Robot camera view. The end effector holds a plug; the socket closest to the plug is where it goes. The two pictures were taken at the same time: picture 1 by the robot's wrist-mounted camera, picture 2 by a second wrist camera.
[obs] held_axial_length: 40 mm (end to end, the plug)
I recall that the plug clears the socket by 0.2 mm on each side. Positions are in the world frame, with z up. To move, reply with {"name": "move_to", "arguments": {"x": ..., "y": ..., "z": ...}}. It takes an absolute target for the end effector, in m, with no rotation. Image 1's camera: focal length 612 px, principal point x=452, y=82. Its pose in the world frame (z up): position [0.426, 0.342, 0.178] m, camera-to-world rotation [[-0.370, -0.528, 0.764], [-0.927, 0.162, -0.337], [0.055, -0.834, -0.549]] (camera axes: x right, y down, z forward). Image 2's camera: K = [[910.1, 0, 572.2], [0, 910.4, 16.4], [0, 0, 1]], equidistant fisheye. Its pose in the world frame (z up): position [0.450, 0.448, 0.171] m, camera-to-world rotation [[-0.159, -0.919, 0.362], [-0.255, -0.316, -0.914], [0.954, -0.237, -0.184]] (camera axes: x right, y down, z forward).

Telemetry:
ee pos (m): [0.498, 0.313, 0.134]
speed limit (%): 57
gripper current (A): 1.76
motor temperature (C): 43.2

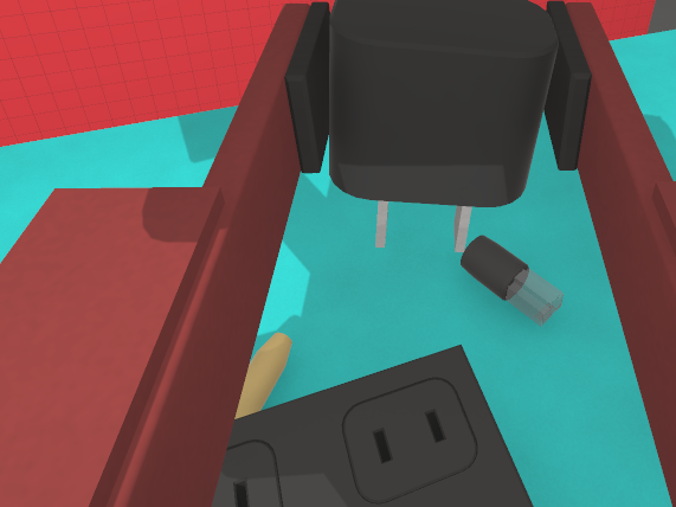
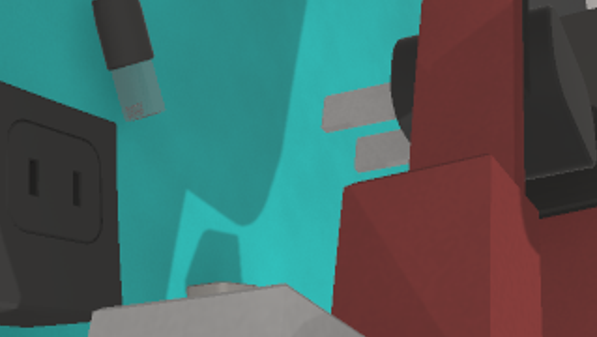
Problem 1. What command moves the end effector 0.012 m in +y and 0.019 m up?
{"name": "move_to", "arguments": {"x": 0.498, "y": 0.325, "z": 0.153}}
